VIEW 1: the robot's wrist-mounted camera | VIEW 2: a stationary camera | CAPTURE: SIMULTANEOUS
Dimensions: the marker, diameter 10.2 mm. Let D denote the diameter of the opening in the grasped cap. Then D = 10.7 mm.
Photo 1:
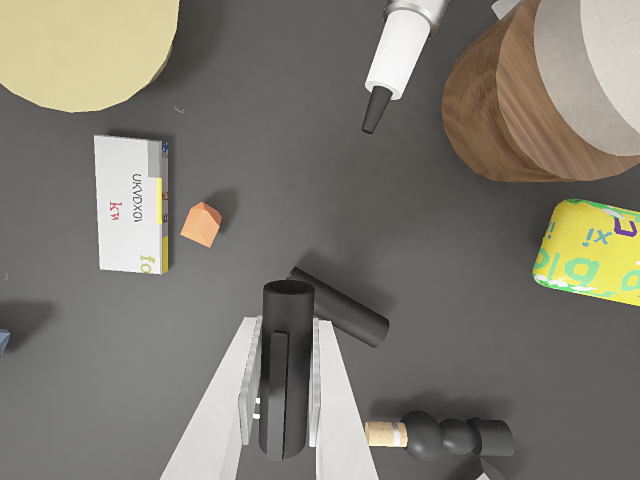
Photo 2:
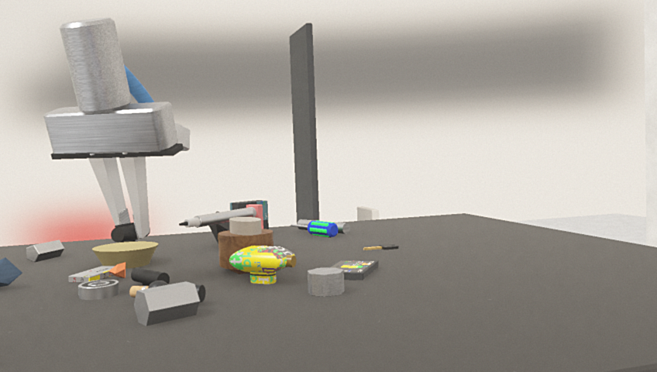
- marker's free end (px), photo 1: x=366, y=131
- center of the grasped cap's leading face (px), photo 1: x=289, y=286
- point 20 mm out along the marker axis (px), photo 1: x=337, y=208
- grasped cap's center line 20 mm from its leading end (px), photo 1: x=286, y=355
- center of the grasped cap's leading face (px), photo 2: x=144, y=229
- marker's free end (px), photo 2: x=179, y=224
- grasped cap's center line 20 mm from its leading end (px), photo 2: x=133, y=232
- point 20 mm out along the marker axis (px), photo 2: x=165, y=226
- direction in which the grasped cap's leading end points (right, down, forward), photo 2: [0.26, -0.03, 0.97]
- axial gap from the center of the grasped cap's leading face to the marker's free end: 44 mm
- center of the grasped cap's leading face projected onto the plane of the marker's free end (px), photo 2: x=176, y=224
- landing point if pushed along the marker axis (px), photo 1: x=350, y=125

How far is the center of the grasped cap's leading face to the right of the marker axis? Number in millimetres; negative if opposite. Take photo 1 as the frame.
-4

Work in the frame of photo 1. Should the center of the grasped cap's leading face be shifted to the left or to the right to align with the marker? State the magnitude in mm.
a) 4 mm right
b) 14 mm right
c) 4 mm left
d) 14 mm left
a

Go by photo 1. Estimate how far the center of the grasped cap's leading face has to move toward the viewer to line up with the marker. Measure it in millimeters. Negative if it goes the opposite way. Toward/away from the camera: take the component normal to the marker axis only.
0

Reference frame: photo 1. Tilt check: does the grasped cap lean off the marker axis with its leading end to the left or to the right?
left

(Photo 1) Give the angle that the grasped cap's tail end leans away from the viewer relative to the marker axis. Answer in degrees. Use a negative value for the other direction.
-0.3
